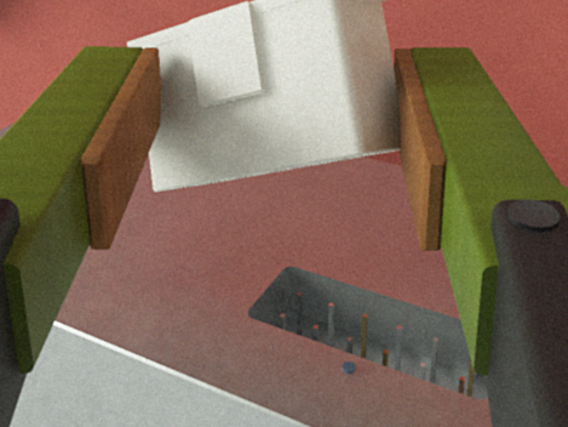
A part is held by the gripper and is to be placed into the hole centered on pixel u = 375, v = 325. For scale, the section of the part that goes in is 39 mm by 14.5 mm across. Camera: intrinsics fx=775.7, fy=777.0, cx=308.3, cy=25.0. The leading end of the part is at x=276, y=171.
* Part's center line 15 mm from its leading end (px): x=261, y=73
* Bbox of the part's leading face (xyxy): [149, 147, 411, 192]
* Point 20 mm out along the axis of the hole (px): x=379, y=215
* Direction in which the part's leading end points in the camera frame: [0.16, 0.97, -0.19]
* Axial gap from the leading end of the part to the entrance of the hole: 2.53 cm
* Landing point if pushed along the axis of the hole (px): x=278, y=309

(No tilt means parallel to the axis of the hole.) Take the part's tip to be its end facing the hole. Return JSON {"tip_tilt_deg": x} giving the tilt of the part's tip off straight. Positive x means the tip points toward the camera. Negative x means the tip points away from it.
{"tip_tilt_deg": 30}

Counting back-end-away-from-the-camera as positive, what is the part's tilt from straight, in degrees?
30 degrees

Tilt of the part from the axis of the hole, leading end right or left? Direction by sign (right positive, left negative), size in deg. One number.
10

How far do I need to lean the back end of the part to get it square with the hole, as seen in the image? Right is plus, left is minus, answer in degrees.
10°

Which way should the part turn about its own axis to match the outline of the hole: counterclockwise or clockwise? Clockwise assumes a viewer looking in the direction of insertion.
Counterclockwise

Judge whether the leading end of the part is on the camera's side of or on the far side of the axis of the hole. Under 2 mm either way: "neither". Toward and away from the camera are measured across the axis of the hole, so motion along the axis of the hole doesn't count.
Far side

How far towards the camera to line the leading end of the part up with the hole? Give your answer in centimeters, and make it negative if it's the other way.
0.33

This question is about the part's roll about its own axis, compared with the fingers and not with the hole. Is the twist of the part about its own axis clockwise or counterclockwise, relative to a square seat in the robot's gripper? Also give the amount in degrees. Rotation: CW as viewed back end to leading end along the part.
34° clockwise
